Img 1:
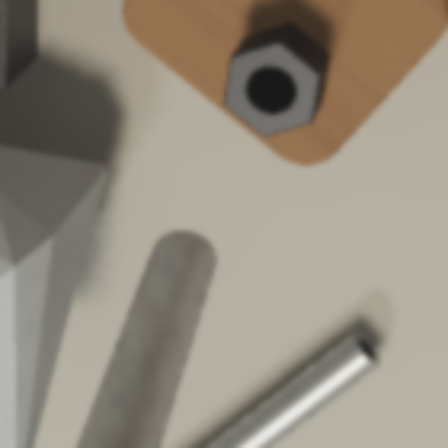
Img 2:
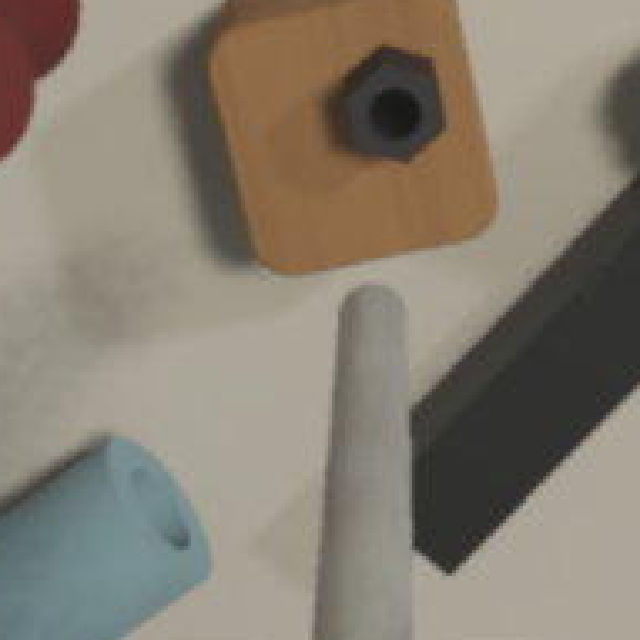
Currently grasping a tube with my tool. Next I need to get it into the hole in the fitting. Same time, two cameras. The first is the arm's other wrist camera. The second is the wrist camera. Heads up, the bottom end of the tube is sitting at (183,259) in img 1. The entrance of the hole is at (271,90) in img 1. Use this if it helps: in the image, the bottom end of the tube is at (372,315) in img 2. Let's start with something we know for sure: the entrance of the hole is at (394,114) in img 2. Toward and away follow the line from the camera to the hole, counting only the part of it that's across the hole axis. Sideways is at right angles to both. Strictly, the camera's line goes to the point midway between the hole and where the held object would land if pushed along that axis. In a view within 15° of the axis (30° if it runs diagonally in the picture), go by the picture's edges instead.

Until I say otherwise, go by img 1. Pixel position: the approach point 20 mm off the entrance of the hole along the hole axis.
(246,131)
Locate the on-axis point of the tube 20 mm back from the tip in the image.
(156,340)
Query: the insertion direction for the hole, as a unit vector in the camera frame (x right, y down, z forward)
[-0.05, -0.31, 0.95]
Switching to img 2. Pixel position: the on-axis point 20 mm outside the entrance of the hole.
(397,158)
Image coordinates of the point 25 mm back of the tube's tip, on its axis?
(370,395)
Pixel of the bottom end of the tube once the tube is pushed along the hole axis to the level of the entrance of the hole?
(368,115)
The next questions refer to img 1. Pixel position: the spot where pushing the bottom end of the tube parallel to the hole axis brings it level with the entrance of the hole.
(290,75)
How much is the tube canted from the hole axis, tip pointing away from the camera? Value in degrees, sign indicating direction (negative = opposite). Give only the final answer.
-1
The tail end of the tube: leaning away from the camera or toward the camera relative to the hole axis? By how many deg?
1° away
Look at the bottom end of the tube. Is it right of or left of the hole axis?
right
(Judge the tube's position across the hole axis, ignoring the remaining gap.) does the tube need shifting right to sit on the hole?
no
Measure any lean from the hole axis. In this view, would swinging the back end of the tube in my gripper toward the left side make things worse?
No
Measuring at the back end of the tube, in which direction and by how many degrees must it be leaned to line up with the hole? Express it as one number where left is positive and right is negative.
+5°
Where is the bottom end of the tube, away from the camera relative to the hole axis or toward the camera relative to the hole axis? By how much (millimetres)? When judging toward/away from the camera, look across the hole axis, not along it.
3.5 mm toward
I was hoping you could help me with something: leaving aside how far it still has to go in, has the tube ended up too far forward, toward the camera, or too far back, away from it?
forward
